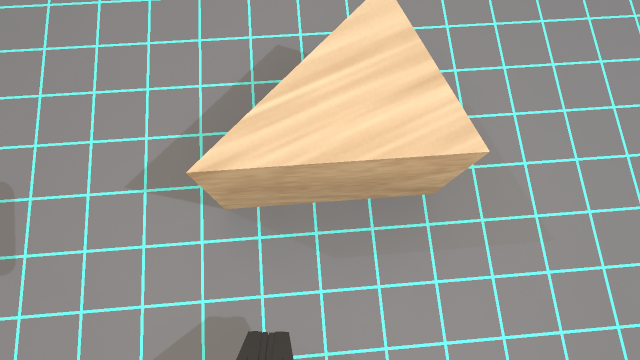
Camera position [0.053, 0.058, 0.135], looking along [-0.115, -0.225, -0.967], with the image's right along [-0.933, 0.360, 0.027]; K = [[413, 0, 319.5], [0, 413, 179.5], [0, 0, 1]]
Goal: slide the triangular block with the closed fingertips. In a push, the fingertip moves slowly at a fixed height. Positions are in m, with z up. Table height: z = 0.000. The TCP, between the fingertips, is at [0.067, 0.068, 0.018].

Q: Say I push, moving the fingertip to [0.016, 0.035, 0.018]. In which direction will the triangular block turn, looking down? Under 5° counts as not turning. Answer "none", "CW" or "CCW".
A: CCW

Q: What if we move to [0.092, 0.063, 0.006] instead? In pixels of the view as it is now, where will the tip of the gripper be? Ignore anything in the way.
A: [184, 354]

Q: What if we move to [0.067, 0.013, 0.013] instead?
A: [210, 160]
